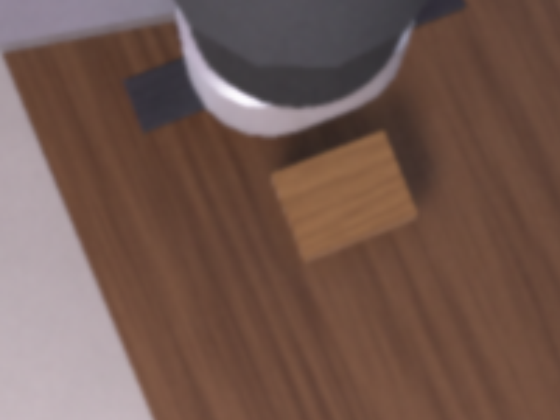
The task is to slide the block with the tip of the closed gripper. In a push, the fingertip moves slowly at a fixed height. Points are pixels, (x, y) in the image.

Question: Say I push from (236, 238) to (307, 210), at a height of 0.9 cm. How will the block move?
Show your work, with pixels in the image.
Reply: In the image, it goes mostly right.
The center of mass is at (343, 197).
The push's line passes through the center of mass.
Pushing right, through the center of mass, slides it with almost no turn.
Answer: It slides along with almost no turn.
